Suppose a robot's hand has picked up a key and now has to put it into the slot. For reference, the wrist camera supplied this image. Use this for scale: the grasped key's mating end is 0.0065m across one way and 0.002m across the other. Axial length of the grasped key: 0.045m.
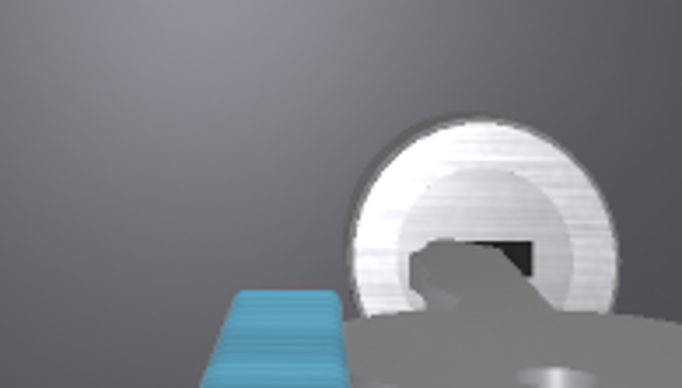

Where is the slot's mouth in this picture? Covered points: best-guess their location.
(484, 258)

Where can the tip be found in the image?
(444, 256)

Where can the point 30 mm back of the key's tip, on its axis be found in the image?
(516, 357)

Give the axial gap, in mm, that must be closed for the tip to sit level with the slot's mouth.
Unclear from nearly end-on: probably 3 to 19 mm. A look from the side would help.

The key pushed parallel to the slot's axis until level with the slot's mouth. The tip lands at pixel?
(431, 240)

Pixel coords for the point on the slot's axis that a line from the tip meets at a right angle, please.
(501, 275)

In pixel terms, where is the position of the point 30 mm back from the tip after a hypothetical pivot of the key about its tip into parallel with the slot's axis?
(516, 345)

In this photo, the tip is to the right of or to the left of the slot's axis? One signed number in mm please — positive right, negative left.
-3.8

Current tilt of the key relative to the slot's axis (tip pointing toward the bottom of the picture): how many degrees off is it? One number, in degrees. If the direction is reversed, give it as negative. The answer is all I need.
-1.1

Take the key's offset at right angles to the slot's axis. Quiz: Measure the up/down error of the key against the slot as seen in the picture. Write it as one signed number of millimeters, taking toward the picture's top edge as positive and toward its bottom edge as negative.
+1.2 mm

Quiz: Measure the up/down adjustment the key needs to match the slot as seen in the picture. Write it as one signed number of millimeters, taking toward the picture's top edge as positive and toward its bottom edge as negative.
-1.2 mm
